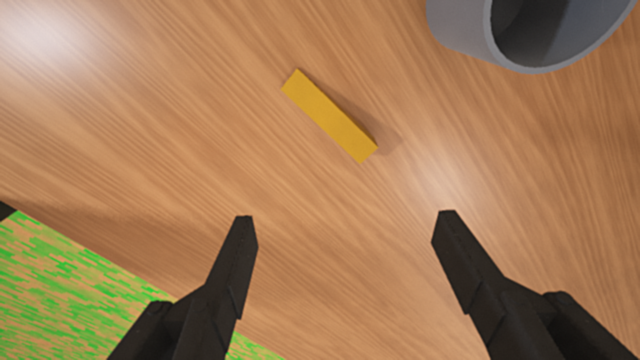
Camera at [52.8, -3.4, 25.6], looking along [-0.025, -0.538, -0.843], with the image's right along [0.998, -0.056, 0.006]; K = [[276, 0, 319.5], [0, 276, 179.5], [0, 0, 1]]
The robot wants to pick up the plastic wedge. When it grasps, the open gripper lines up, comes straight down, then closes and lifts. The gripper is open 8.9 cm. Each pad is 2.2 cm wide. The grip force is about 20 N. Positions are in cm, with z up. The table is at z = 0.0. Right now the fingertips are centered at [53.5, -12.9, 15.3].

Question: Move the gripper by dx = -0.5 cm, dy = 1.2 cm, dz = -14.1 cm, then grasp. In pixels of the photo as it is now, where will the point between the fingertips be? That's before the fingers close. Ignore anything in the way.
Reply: [326, 112]

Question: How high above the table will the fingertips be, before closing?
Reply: 1.2 cm

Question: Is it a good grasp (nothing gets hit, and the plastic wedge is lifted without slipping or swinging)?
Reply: No.
